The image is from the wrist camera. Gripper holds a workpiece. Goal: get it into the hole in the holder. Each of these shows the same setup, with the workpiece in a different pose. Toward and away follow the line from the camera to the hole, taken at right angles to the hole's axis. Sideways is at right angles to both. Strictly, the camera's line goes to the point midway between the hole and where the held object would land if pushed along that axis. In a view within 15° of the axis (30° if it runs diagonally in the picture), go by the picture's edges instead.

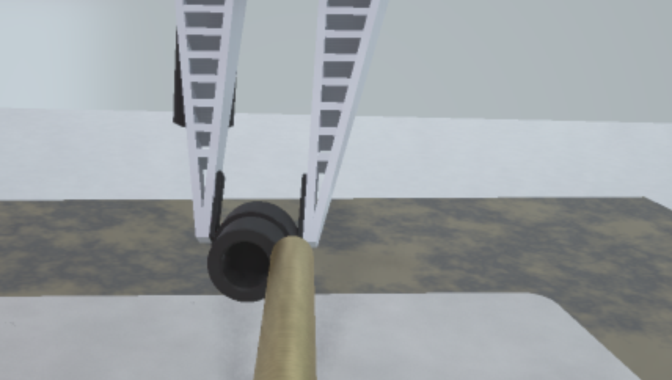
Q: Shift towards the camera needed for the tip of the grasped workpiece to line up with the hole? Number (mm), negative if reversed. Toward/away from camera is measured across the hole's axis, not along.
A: -8
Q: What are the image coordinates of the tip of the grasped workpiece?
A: (292, 256)
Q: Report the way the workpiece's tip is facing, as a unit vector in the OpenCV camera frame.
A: [0.00, -0.21, 0.98]

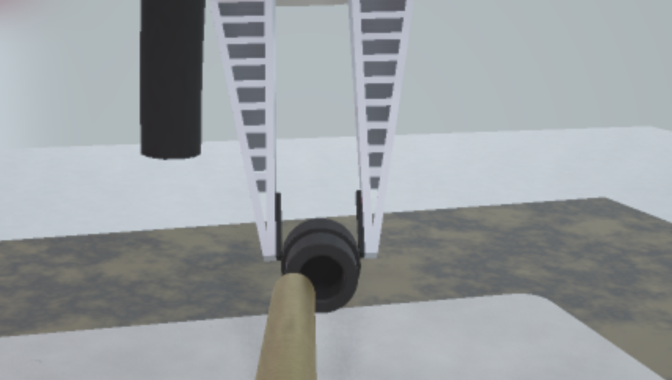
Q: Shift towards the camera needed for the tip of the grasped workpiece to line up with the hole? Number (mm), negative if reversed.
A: -1
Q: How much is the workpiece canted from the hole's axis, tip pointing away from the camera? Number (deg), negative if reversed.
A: 5
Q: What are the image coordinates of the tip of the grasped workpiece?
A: (293, 293)
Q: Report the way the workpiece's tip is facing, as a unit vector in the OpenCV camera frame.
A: [0.00, -0.09, 1.00]

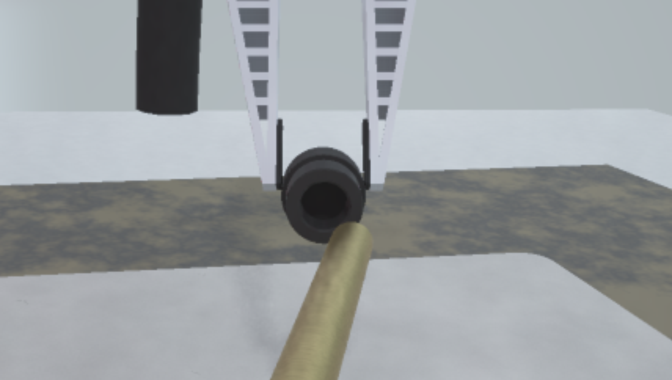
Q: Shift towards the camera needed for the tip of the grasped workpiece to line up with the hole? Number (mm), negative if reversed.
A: 9
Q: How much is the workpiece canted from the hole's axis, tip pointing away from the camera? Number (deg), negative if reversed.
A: -1
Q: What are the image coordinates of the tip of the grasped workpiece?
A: (351, 242)
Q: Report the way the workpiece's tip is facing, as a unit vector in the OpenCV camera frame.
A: [0.17, -0.26, 0.95]
